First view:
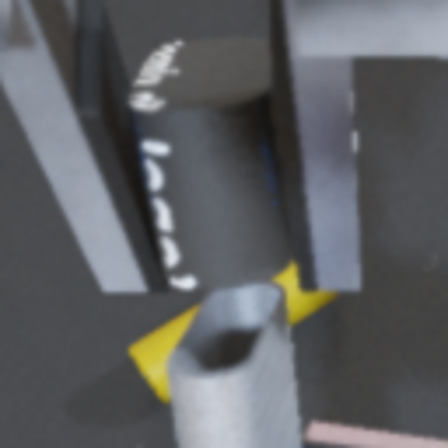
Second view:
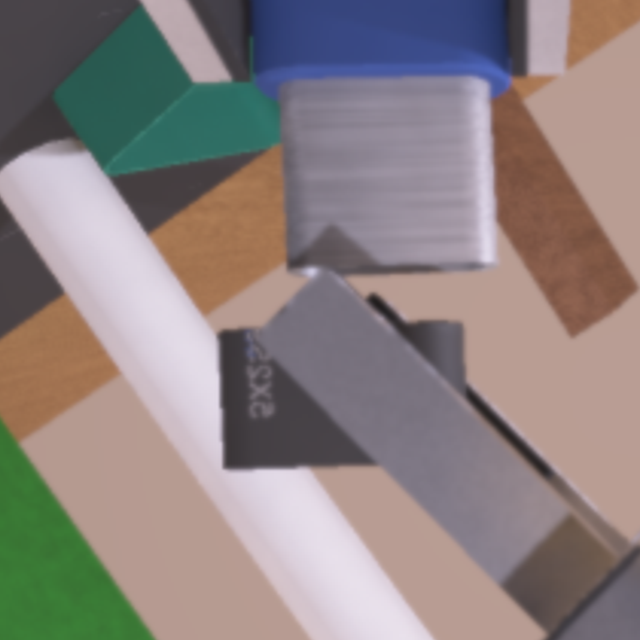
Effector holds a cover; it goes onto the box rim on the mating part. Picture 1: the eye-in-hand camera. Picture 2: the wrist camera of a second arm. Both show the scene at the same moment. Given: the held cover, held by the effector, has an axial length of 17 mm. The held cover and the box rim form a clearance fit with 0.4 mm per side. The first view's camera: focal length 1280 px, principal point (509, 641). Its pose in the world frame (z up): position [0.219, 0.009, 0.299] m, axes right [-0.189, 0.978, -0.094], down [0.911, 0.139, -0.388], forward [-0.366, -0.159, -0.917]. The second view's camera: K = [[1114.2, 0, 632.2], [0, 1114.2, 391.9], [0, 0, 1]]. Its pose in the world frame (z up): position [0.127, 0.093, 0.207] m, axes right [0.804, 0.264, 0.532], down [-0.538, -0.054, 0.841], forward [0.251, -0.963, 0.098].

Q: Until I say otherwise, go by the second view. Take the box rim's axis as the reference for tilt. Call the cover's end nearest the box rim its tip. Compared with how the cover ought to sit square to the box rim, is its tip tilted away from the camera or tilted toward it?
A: Toward it
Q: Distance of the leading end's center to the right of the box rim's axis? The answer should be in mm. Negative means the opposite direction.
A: -6.5
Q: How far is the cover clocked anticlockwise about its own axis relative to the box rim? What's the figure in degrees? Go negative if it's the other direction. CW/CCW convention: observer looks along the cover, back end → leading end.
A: 9
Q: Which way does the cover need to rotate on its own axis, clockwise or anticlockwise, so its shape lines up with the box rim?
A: clockwise
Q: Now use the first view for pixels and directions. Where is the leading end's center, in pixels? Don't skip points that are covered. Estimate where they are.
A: (235, 238)
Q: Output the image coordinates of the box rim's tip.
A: (229, 324)
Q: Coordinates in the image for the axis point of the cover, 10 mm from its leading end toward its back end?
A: (218, 140)
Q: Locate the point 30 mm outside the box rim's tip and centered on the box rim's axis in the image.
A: (189, 9)
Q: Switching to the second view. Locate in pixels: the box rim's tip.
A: (393, 269)
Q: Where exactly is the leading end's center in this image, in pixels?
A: (341, 326)
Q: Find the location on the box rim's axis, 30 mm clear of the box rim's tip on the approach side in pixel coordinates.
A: (405, 515)
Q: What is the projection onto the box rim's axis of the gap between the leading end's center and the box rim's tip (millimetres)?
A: 6.7
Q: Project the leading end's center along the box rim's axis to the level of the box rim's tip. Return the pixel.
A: (339, 271)
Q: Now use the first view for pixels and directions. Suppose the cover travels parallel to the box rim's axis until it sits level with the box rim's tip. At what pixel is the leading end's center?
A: (243, 299)
